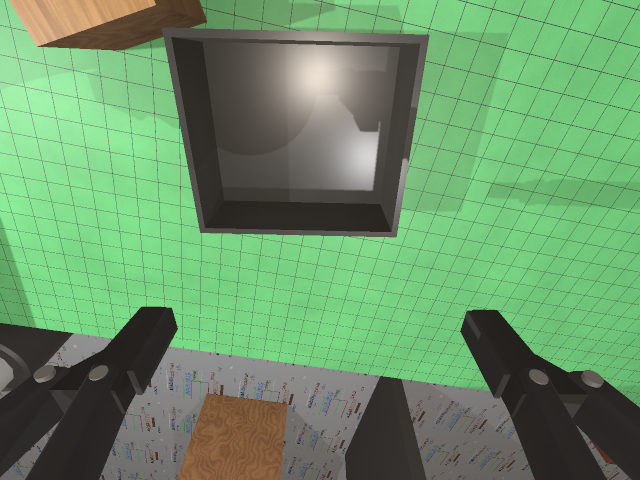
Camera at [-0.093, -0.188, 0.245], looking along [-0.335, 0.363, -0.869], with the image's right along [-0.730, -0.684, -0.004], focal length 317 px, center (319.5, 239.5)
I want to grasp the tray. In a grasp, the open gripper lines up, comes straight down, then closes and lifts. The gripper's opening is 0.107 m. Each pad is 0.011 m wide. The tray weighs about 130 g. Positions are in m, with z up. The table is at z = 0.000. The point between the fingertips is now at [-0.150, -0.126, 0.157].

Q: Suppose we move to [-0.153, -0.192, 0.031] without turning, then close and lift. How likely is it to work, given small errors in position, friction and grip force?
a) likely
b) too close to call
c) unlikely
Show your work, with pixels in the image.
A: Open fingertips: [310, 126] and [476, 128]
Their height above the table: 0.031 m
Way in: clear.
The fingers overlap it by 0.021 m from their tips.
Width at the pads: 0.003 m
Once gripped, the pads press on it head-on.
Weight: about 130 g
Center of mass: [300, 137], 0.067 m horizontally from the middle of where it's gripped
The pads can hold that.
Answer: a
